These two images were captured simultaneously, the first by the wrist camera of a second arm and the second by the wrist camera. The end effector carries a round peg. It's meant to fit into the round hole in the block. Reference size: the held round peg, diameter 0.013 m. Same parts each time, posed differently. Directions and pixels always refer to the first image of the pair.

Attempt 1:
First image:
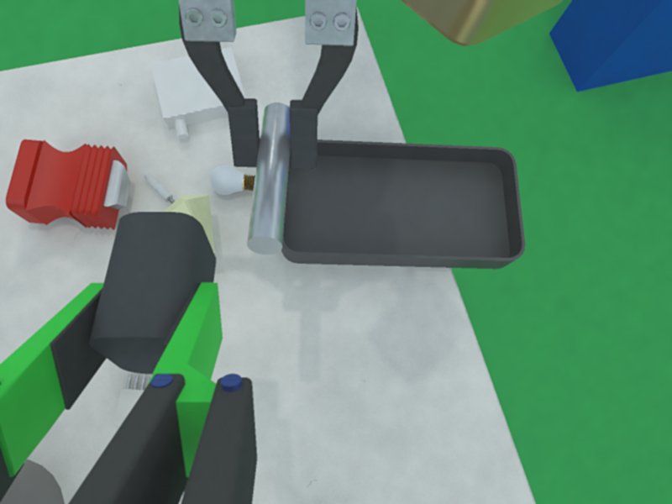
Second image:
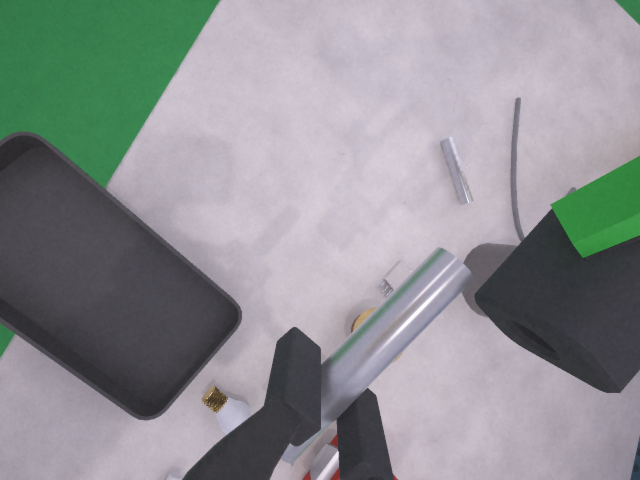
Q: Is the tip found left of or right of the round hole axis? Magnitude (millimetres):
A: Right, 32 mm
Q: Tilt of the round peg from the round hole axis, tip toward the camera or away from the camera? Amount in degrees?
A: Toward, 2 degrees
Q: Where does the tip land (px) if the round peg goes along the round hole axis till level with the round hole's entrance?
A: (264, 246)

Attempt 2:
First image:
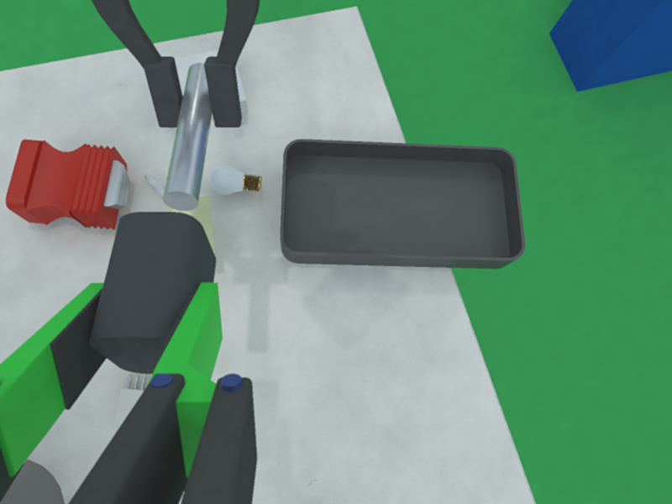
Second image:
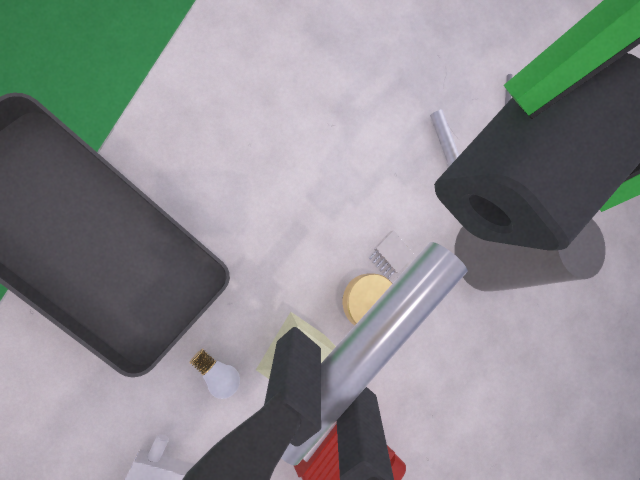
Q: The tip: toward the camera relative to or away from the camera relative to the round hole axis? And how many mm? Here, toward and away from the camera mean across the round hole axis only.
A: 0 mm
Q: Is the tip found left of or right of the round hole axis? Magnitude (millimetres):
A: 0 mm
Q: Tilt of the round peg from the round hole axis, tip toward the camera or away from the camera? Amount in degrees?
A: 0 degrees
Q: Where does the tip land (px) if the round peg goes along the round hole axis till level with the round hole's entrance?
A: (173, 240)

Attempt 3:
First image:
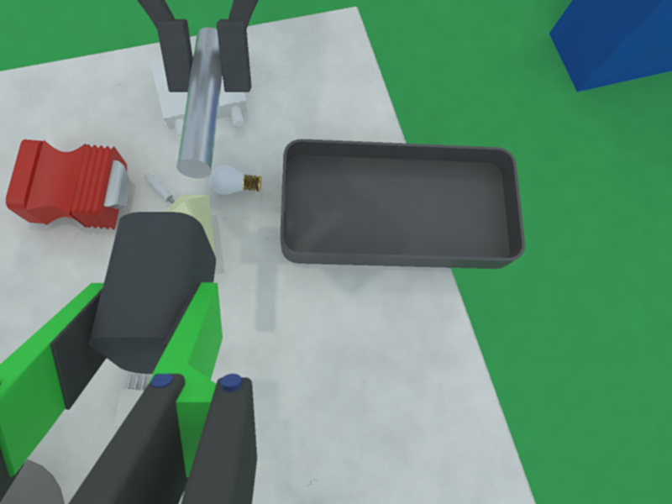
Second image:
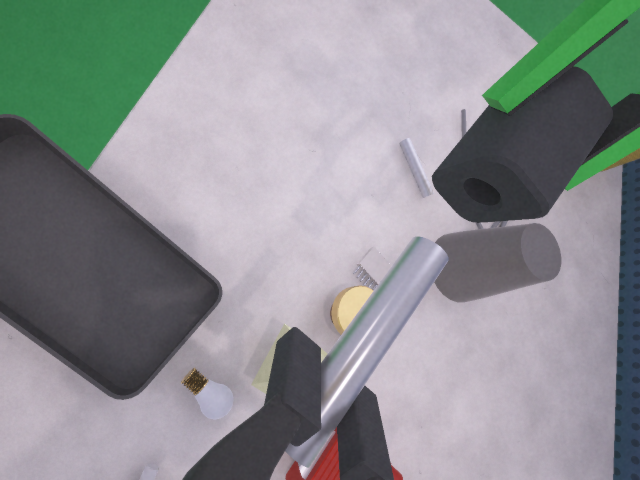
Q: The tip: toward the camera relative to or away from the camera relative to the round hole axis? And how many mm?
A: Toward, 5 mm
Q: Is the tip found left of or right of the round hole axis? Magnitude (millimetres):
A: Right, 3 mm
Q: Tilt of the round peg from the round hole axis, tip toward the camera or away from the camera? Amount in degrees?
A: Away, 4 degrees
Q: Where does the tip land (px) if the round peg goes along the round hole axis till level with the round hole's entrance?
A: (182, 234)

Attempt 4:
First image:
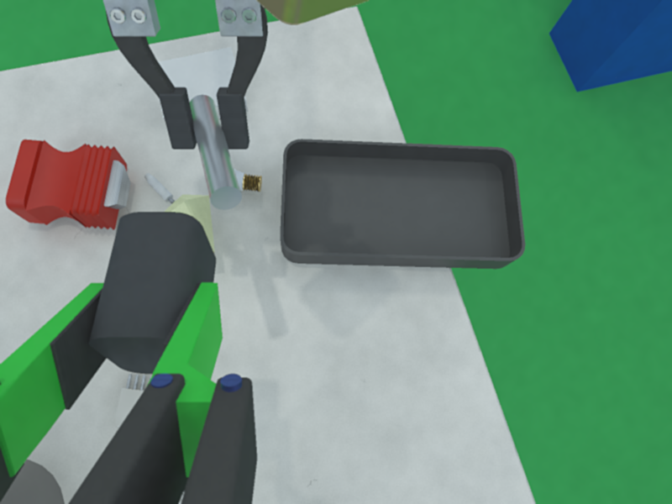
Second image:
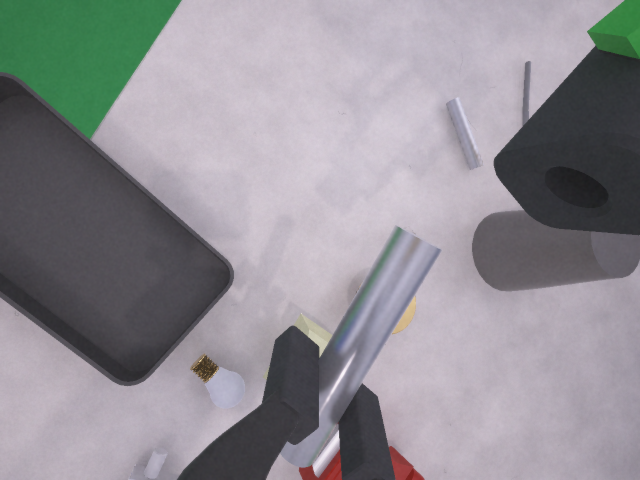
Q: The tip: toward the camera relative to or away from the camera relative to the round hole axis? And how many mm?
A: Away, 9 mm
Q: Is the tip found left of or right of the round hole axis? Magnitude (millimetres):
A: Right, 17 mm
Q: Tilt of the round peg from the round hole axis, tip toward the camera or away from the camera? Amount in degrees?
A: Toward, 15 degrees
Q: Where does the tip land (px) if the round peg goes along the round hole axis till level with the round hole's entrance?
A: (218, 258)

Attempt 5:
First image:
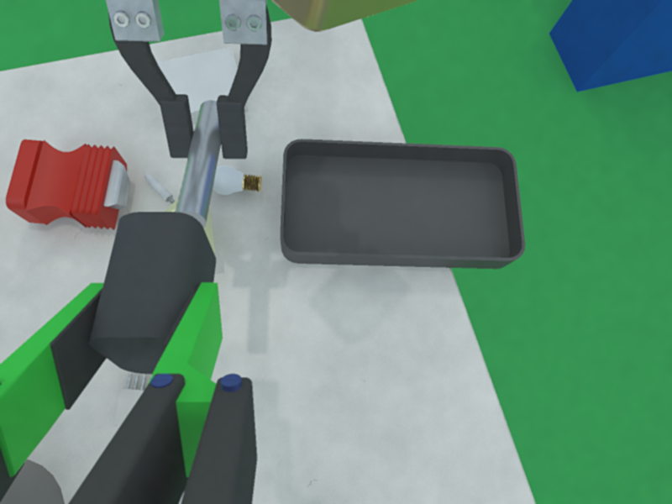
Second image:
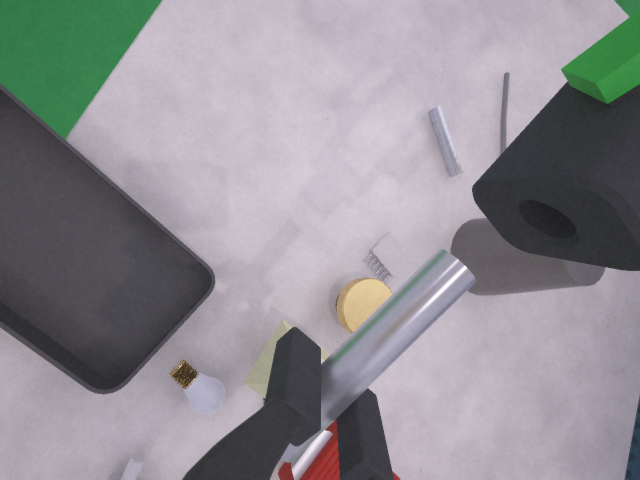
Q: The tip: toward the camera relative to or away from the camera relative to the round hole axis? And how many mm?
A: Away, 14 mm
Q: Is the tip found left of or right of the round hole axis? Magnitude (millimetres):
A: Right, 5 mm
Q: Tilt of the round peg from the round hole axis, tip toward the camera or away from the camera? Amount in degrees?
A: Toward, 6 degrees
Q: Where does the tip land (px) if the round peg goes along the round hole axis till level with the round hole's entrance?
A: (183, 258)
